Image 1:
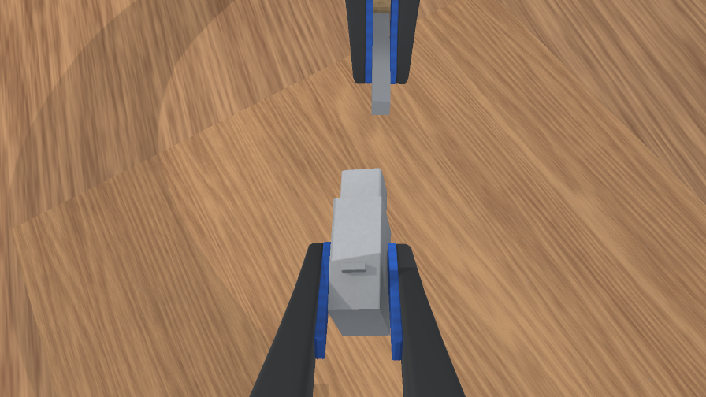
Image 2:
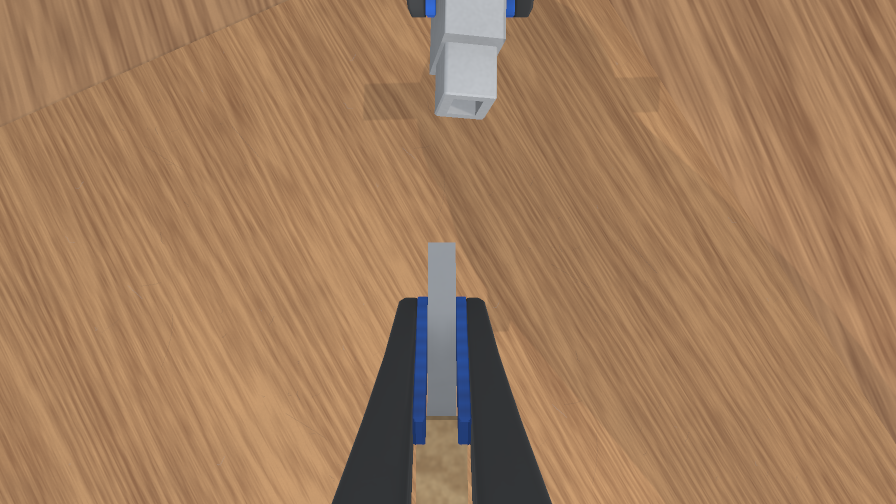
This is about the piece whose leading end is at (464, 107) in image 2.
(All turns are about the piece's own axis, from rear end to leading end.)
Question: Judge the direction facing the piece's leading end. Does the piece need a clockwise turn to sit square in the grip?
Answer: no
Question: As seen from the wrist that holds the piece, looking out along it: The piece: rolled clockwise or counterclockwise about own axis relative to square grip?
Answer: counterclockwise
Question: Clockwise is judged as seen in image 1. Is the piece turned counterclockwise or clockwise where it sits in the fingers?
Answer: counterclockwise
